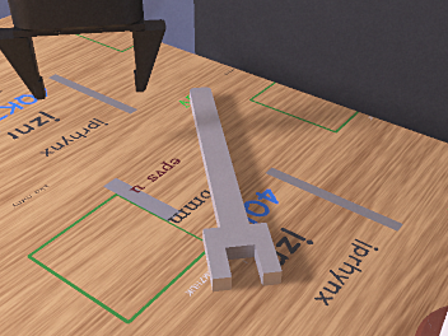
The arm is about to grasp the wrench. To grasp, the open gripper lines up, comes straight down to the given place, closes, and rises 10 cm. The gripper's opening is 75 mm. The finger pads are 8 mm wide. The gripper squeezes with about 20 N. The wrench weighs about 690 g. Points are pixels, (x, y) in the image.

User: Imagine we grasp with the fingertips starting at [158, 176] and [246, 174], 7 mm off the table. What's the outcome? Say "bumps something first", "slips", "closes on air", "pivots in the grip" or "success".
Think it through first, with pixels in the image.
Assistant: Way in: clear.
The fingers overlap it by 6 mm from their tips.
Width at the pads: 23 mm
Once gripped, the pads press on it head-on.
Weight: about 690 g
Center of mass: [220, 176], 2 mm horizontally from the middle of where it's gripped
The pads can hold that.
Answer: success
